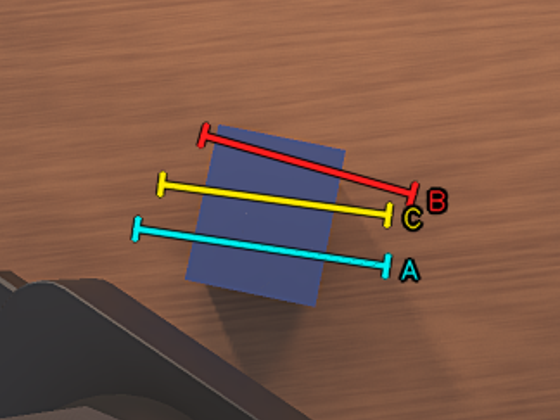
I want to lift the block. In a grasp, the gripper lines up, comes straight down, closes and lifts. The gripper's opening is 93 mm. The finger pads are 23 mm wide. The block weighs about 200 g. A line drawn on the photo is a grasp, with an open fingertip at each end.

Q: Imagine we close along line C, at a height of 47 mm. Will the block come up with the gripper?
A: Yes
